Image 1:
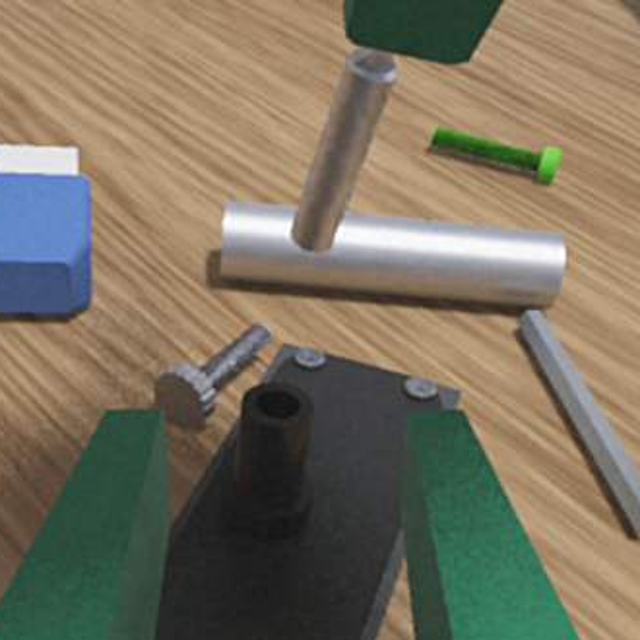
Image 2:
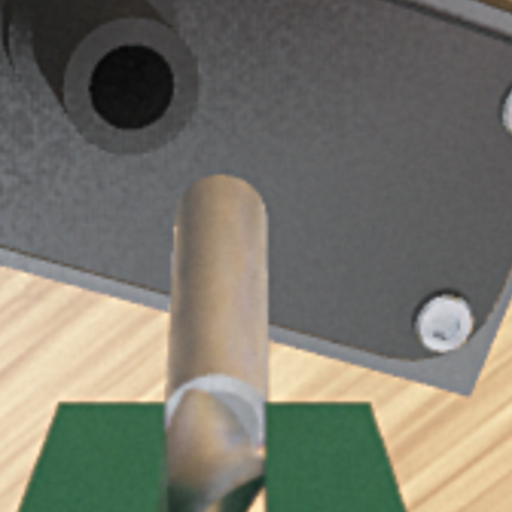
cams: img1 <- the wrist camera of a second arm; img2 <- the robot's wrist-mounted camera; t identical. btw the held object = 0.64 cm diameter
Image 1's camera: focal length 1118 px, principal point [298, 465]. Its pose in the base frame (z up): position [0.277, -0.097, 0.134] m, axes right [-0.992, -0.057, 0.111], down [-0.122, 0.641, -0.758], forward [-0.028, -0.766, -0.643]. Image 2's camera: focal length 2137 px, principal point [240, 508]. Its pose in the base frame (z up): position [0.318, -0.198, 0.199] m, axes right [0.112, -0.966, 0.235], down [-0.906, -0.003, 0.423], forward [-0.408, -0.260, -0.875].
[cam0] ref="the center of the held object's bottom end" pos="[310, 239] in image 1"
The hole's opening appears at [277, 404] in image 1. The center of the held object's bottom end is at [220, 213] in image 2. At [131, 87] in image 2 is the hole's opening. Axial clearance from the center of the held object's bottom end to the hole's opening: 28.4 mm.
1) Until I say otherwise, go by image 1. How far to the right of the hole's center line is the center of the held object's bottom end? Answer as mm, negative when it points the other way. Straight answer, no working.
1.7
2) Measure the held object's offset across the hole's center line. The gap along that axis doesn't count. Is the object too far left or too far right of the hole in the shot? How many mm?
Right, 1.7 mm
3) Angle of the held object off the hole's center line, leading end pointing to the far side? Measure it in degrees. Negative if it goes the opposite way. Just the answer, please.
13
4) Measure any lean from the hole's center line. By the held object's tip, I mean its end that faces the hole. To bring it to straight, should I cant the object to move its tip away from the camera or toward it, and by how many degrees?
Tip toward the camera, 13°
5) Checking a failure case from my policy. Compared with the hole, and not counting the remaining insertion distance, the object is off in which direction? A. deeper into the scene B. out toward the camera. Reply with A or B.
A
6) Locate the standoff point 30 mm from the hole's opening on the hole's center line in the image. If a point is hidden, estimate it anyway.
[299, 231]
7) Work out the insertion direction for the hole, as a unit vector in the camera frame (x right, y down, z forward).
[-0.11, 0.76, 0.64]
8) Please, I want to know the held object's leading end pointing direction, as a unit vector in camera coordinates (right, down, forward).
[-0.25, 0.57, 0.78]
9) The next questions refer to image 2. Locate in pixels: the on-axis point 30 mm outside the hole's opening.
[213, 196]
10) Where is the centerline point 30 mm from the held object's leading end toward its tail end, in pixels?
[216, 434]
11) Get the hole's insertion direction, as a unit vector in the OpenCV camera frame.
[-0.23, -0.42, 0.88]
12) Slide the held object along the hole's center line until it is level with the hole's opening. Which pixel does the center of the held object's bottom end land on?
[142, 108]
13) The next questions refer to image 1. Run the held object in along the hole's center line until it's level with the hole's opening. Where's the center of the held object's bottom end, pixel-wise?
[289, 401]
